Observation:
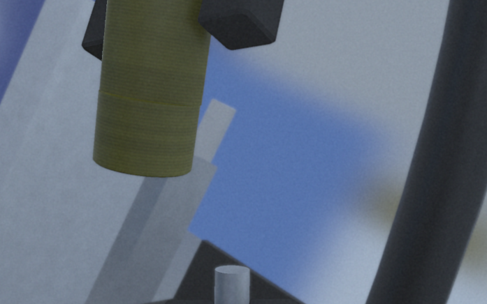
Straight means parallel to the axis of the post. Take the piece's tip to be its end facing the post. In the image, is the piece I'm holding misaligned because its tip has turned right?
No
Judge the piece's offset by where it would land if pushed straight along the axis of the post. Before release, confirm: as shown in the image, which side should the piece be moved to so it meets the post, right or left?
Right
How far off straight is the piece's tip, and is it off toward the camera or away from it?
11°, away from the camera
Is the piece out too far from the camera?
Yes
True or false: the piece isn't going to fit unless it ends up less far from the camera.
True
